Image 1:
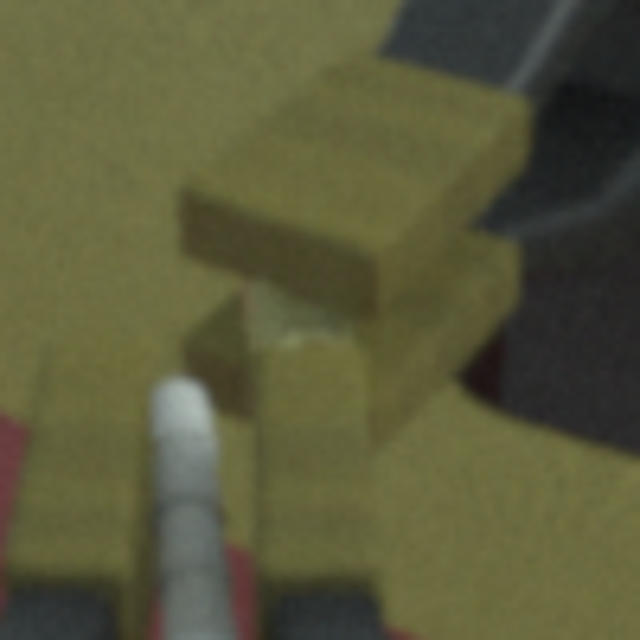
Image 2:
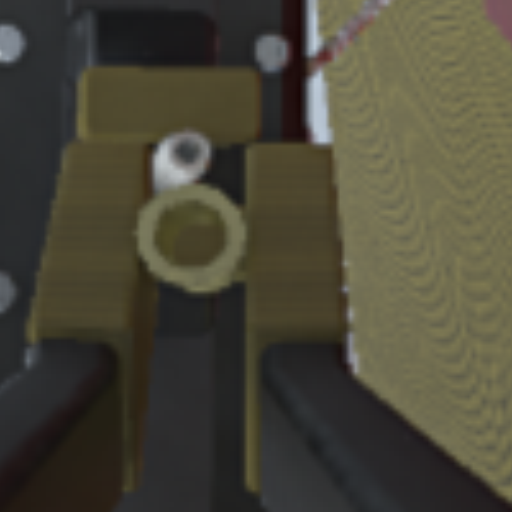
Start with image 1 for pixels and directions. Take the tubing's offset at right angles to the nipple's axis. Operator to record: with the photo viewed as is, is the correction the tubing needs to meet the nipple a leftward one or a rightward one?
Leftward
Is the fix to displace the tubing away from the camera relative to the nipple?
No
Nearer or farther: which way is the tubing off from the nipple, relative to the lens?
Farther
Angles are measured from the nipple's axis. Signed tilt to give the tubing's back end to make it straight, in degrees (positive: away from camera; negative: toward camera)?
+7°
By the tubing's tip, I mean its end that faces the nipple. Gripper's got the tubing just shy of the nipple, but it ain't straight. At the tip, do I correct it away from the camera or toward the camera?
Toward
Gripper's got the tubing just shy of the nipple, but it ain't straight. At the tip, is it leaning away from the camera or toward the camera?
Away
